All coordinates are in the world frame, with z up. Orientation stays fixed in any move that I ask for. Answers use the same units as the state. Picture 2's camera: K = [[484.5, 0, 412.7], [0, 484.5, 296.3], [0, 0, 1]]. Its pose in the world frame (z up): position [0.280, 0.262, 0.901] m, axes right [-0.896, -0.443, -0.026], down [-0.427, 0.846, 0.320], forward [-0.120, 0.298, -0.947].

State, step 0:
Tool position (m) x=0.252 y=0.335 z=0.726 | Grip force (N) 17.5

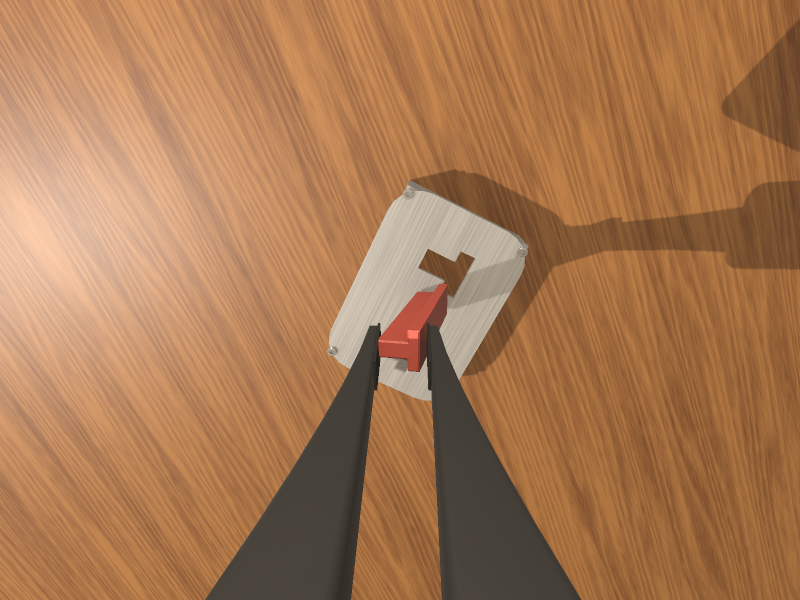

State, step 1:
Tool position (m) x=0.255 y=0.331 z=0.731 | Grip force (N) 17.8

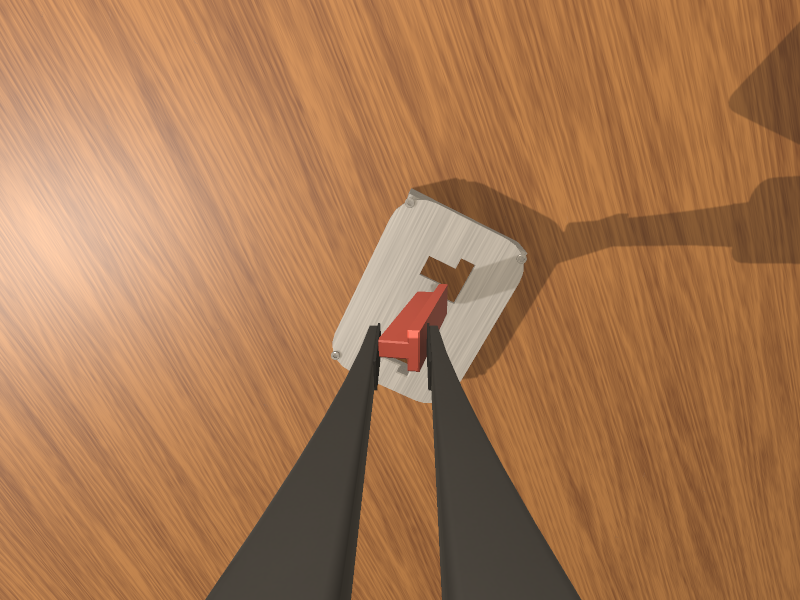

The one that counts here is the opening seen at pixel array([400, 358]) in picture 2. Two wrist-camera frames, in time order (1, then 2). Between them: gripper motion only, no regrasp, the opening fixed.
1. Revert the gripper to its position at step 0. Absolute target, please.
x=0.252 y=0.335 z=0.726
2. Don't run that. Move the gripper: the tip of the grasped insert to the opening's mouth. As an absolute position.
x=0.254 y=0.373 z=0.723
